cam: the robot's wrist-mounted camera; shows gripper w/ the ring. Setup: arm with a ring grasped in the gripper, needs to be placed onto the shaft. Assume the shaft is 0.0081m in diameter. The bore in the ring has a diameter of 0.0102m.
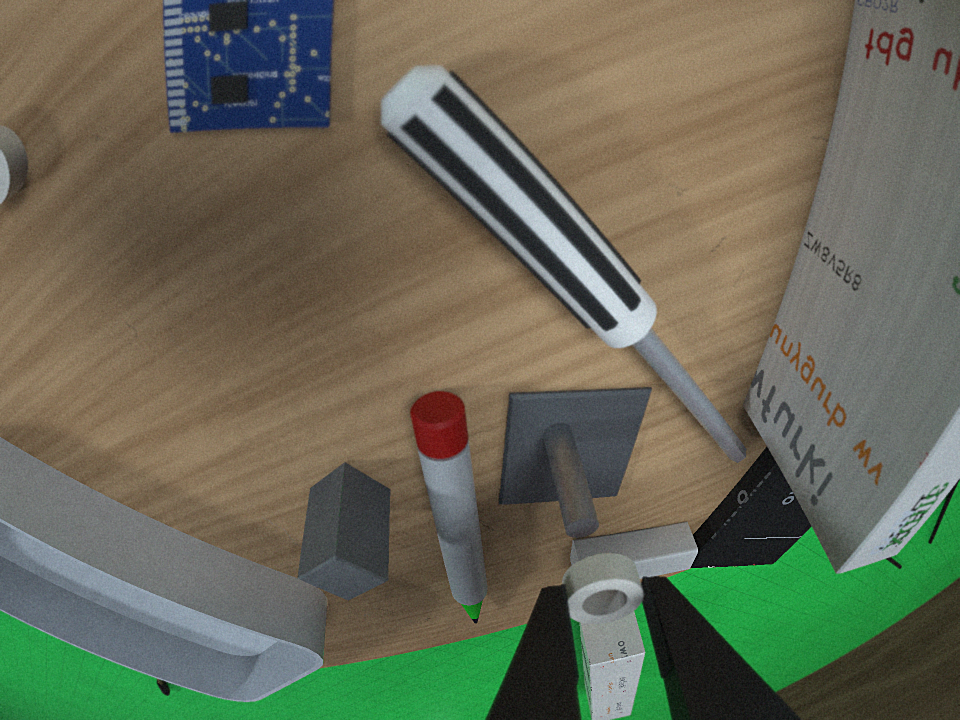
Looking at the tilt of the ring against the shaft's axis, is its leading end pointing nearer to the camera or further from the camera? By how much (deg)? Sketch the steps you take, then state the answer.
Leading end at (599, 576)
10 mm back along its center line: (606, 611)
If it were straight, that would be at (609, 614)
The difference has a component of 2.8 px nearer to the camera
At about 1.71 px/mm, that's 2.8 / 1.71 = 1.6 mm
Its tail end leans asin(1.6 / 10) = 9° that way, so its leading end points further from the camera
So: 9° further
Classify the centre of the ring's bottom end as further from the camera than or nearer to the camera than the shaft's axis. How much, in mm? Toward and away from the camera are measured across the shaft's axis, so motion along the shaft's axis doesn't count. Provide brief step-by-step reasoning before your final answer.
Leading end at (599, 576), shaft at (582, 528)
Gap along the axis ≈ 11.2 mm
Pushed straight on, it lands at (589, 537)
Its miss has a component of 10.3 px further from the camera
Scale that way ≈ 2.16 px/mm
Offset = 10.3 / 2.16 = 4.8 mm
So: 4.8 mm further
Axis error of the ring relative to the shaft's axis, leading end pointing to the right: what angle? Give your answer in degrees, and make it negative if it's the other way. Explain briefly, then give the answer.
Leading end at (599, 576)
10 mm back along its center line: (606, 611)
If it were straight, that would be at (609, 614)
The difference has a component of 1.5 px to the left
At about 4.59 px/mm, that's 1.5 / 4.59 = 0.3 mm
Its tail end leans asin(0.3 / 10) = 2° that way, so its leading end points to the right
So: 2
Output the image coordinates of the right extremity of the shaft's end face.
(599, 523)
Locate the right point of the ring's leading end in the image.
(636, 567)
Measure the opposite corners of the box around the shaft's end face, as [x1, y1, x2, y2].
[565, 518, 599, 537]
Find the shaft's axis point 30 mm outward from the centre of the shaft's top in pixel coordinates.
(610, 644)
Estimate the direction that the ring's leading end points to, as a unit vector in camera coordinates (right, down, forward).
[-0.01, -0.49, 0.87]
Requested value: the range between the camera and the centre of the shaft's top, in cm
13.0 cm
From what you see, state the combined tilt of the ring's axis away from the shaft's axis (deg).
10
